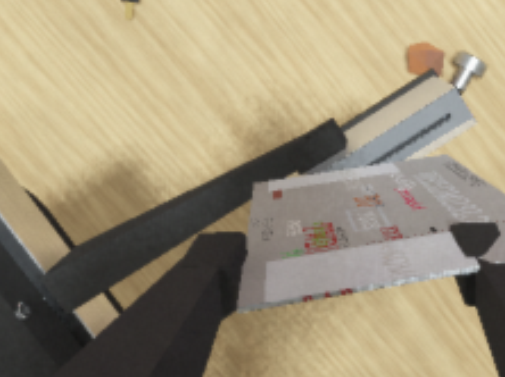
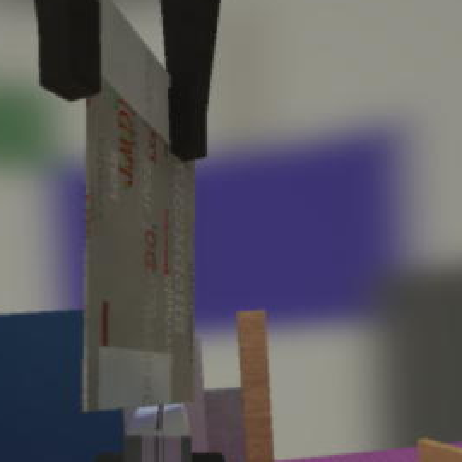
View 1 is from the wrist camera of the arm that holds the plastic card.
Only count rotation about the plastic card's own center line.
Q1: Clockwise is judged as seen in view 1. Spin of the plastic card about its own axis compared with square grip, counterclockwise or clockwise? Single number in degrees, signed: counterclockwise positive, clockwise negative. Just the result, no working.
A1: 5
